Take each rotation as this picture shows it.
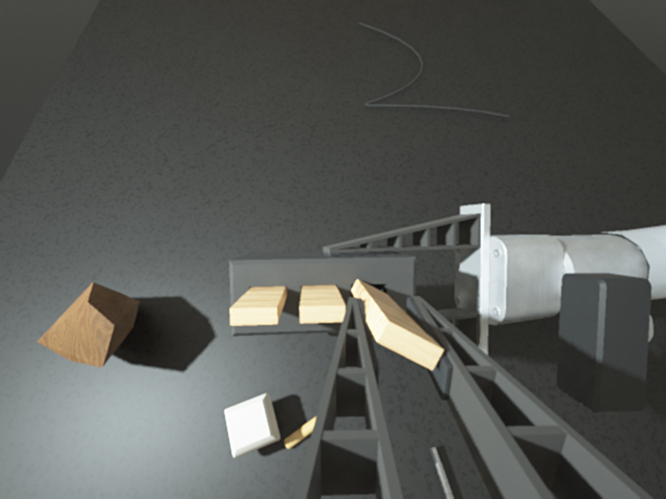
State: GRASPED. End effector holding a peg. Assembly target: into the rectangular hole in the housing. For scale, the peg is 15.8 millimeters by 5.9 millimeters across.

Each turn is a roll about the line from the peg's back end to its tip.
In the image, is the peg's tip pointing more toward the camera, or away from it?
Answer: Away
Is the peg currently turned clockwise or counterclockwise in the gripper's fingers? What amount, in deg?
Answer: Clockwise, 28°
